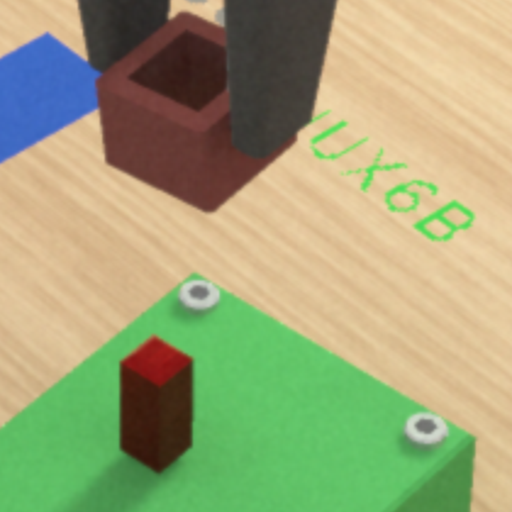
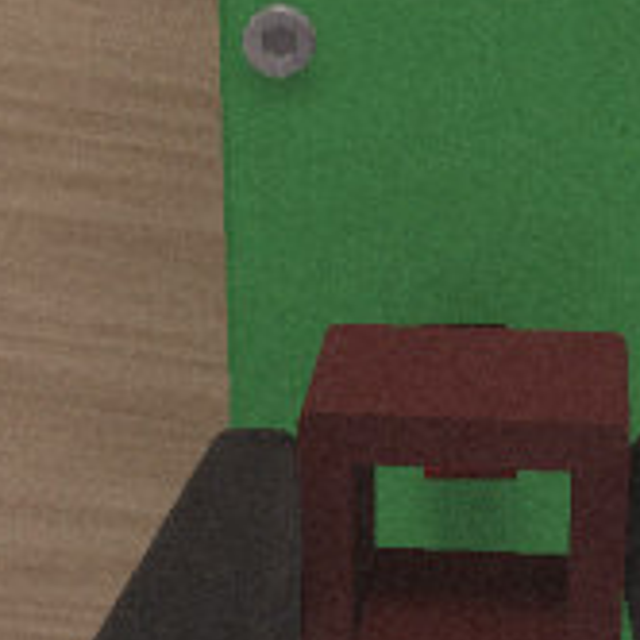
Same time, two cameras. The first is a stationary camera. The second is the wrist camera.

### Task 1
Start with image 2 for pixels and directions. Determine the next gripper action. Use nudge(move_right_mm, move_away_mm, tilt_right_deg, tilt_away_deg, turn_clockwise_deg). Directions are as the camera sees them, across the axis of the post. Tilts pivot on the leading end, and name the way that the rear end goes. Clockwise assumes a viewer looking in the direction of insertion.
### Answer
nudge(0.0, 11.2, 6, -2, 0)
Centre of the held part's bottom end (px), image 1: (201, 152)
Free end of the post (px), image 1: (157, 352)
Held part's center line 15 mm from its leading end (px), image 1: (192, 72)
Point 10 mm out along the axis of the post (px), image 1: (157, 302)
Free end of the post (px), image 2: (471, 444)
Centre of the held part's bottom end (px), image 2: (473, 463)
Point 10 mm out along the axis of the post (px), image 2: (476, 490)
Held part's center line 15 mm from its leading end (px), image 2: (461, 564)
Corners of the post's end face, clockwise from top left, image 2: (444, 418), (499, 418), (498, 469), (443, 469)
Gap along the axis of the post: 31.2 mm
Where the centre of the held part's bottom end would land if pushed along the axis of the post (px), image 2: (457, 319)
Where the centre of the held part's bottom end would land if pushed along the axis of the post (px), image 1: (198, 309)
